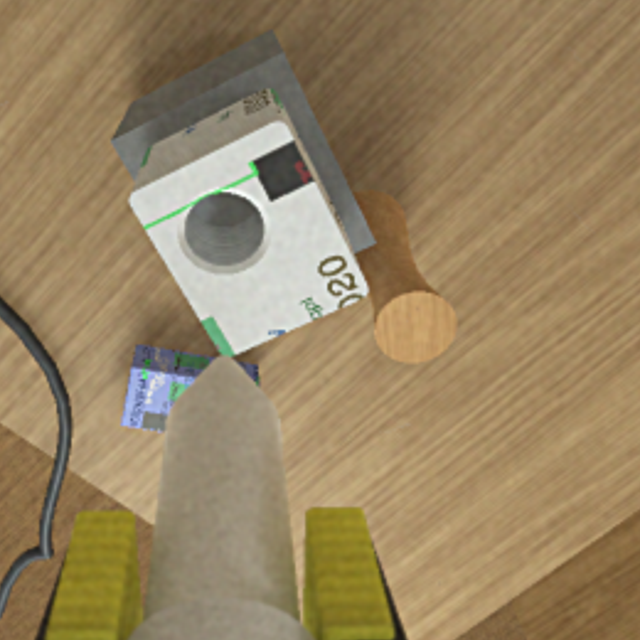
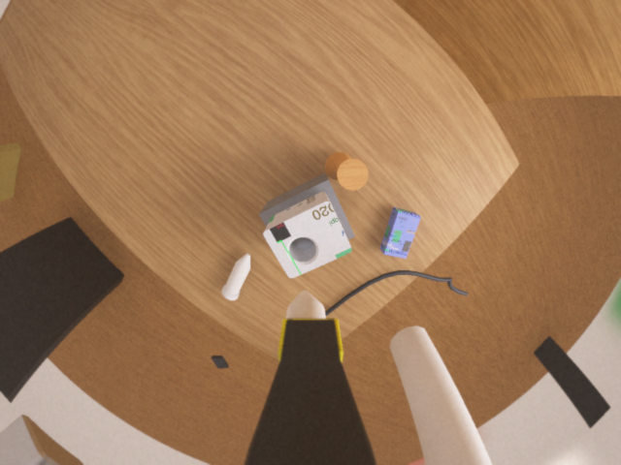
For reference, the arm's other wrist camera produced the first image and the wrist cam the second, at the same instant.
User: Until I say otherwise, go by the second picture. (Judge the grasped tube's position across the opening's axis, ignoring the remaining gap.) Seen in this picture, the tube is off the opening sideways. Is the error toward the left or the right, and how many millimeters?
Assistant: Toward the right, 2.1 mm
